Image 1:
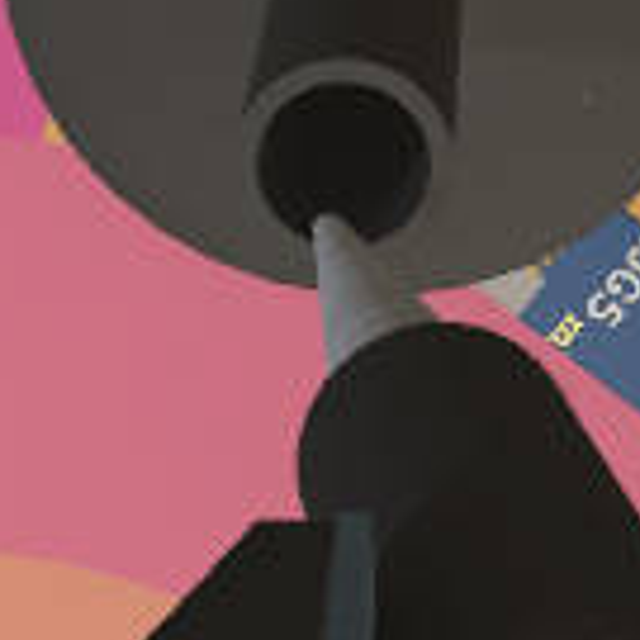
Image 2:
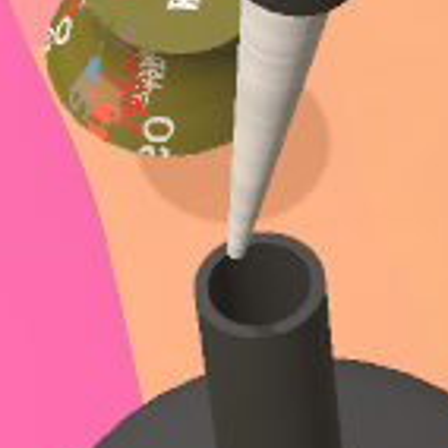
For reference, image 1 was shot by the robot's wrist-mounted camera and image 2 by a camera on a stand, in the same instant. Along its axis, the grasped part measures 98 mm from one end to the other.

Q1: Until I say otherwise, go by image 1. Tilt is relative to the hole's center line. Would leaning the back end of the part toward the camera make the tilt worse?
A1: Yes

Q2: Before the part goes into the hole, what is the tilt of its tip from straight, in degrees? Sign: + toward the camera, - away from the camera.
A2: -8.8°

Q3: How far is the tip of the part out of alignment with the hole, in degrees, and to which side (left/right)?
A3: 7.8 degrees, left

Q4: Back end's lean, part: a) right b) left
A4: a

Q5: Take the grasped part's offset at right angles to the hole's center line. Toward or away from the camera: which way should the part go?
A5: Toward the camera
